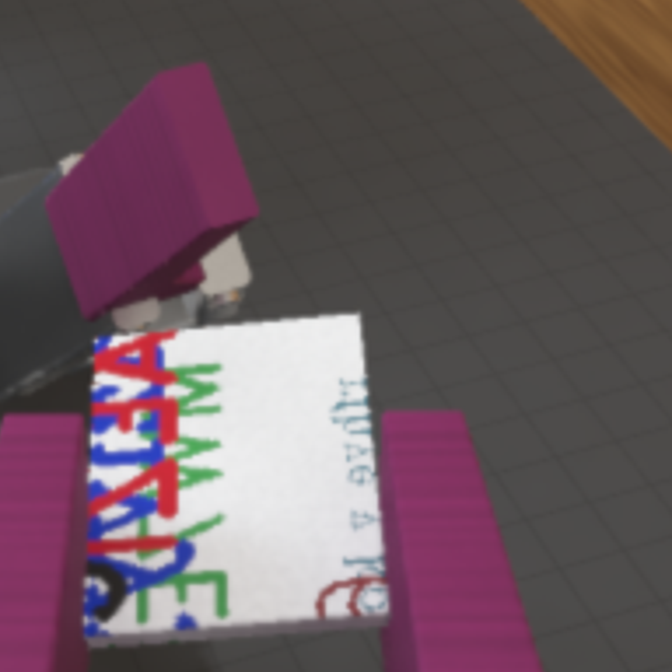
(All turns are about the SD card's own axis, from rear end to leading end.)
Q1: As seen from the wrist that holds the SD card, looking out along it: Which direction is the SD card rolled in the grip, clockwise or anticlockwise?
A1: Anticlockwise
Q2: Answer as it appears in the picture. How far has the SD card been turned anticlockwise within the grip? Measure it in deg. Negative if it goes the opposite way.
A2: +6
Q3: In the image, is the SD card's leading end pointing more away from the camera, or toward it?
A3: Away
